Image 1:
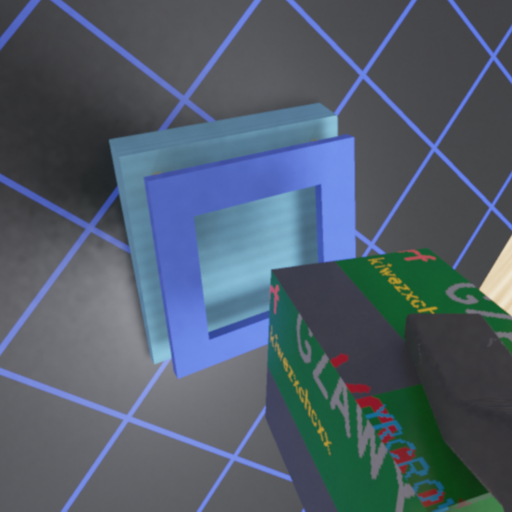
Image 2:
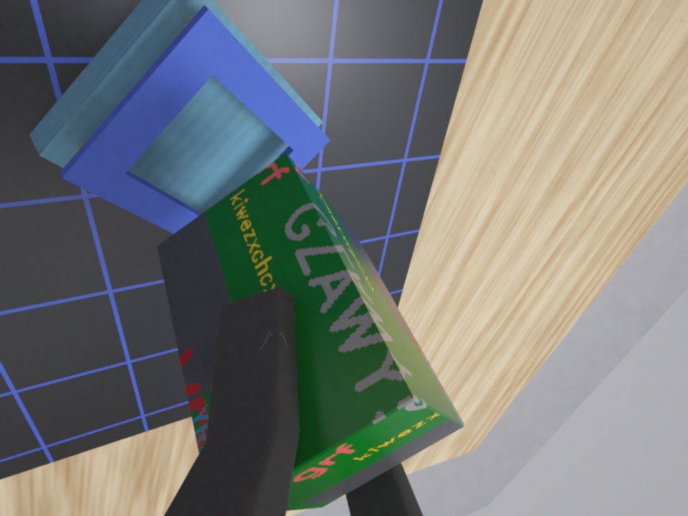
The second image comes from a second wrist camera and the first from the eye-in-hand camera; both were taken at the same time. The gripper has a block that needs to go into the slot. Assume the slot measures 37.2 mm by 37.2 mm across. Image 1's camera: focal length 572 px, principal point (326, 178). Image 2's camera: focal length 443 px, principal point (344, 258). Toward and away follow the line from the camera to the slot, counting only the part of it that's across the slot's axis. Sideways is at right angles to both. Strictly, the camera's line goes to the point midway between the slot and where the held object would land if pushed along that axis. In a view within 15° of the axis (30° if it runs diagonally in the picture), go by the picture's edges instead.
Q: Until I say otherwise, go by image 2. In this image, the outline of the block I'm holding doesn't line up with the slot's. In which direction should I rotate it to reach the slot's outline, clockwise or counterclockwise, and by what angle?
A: Counterclockwise, 6°.

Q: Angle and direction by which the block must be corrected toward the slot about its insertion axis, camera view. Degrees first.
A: 6° counterclockwise

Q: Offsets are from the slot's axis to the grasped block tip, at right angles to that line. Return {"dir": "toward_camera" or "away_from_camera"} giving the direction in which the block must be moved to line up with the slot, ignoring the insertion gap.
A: {"dir": "away_from_camera"}

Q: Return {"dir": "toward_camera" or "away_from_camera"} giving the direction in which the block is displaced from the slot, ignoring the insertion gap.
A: {"dir": "toward_camera"}

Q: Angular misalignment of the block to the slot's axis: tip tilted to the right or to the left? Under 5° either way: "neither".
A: right

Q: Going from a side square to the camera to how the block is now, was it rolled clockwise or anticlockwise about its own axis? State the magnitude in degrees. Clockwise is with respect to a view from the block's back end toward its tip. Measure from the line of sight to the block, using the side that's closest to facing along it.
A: anticlockwise, 20°

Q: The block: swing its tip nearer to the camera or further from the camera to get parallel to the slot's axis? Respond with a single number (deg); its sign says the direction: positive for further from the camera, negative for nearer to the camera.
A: 3

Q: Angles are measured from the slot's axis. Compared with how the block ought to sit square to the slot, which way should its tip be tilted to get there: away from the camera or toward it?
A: Away from the camera
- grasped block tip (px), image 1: (346, 331)
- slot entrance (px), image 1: (266, 260)
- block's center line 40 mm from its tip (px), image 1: (450, 471)
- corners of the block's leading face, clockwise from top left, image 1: (270, 268), (426, 247), (408, 382), (264, 416)
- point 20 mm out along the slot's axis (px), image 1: (301, 293)
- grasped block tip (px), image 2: (265, 236)
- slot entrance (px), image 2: (216, 160)
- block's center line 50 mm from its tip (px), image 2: (340, 421)
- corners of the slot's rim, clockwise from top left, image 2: (212, 75), (293, 150), (219, 227), (124, 173)
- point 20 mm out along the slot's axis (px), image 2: (239, 196)
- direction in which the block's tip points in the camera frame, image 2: [-0.38, -0.73, 0.57]
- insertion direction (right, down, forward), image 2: [-0.50, -0.63, 0.60]
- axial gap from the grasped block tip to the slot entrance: 40 mm
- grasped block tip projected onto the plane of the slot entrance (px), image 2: (214, 158)
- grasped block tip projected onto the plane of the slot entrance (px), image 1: (266, 257)
